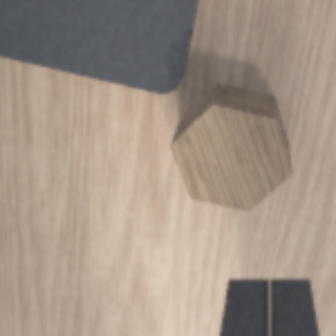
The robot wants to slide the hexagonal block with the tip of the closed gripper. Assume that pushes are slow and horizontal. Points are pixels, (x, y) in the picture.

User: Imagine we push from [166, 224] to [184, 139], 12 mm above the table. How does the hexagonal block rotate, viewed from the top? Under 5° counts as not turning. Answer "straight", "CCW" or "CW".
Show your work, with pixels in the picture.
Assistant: In the picture, it goes mostly up.
The center of mass is at [233, 146].
The push's line passes left of the center of mass.
Pushing up, left of the center of mass, turns it clockwise.
Answer: CW
